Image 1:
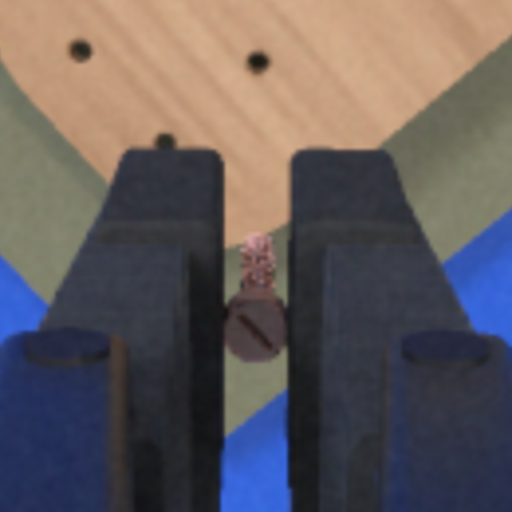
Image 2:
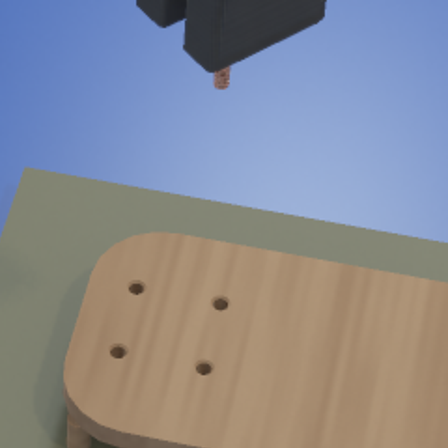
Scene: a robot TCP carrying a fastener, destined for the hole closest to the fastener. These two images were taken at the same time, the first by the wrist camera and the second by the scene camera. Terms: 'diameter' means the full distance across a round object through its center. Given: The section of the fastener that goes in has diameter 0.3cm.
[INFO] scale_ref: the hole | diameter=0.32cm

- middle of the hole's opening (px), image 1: (258, 64)
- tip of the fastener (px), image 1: (258, 247)
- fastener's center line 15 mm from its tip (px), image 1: (256, 300)
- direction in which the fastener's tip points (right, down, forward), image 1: [0.02, -0.34, 0.94]
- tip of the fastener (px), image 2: (221, 84)
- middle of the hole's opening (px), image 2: (204, 367)
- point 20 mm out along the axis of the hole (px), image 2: (209, 303)
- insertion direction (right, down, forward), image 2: [0.00, 0.72, 0.70]
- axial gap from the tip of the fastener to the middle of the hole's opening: 82.7 mm
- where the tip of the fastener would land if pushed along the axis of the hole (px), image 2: (198, 372)
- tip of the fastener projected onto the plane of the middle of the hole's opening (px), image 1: (262, 76)

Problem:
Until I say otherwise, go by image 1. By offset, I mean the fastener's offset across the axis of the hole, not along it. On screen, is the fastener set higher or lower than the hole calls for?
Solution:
lower

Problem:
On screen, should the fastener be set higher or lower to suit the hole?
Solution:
higher

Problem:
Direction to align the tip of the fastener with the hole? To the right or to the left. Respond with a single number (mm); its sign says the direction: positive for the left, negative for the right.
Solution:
0.5

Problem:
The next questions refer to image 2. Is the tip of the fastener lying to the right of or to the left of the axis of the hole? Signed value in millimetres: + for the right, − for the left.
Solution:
-1.0

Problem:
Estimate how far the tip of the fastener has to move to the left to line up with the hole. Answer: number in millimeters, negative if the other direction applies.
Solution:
-1.0
